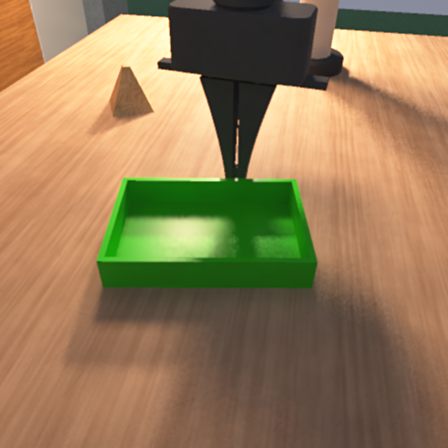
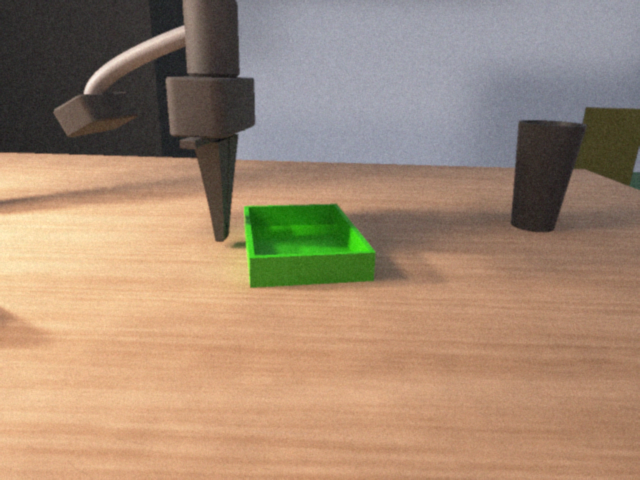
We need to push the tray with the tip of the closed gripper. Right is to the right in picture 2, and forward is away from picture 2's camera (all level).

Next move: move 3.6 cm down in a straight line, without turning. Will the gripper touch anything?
Yes
